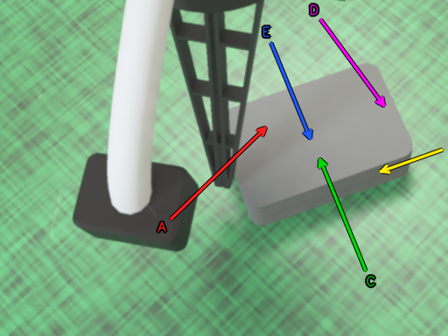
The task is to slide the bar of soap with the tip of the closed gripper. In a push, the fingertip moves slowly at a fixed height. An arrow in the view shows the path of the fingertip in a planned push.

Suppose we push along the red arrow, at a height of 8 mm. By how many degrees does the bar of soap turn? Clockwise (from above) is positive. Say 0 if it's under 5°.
25
